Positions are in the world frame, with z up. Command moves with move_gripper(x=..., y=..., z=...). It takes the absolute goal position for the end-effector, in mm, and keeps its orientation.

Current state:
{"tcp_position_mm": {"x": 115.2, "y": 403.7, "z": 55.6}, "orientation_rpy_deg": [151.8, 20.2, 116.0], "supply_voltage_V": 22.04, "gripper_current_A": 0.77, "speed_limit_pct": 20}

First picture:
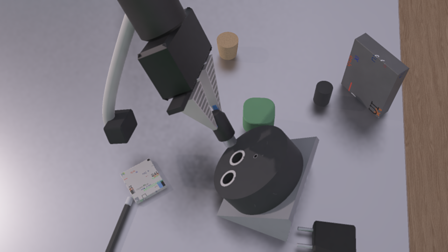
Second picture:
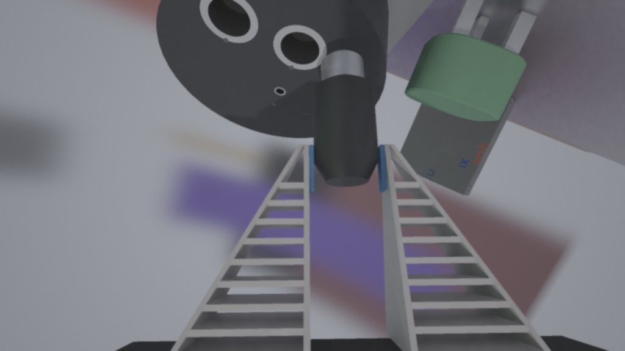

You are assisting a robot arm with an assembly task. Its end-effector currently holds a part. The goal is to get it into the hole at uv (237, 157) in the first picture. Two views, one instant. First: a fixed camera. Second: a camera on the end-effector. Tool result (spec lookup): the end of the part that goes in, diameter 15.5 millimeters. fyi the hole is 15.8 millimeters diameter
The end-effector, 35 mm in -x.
move_gripper(x=80.2, y=403.7, z=55.6)
